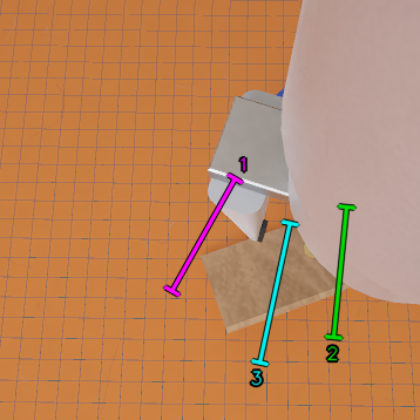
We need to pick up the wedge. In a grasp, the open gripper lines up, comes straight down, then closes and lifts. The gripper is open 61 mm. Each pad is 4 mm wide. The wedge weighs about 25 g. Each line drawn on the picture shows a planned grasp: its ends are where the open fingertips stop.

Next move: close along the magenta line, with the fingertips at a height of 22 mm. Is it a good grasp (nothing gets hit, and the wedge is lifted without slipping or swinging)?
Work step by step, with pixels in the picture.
Open fingertips: [172, 290] and [235, 178]
Way in: clear.
Between the pads: nothing. They close 19 mm short of it.
Answer: No.
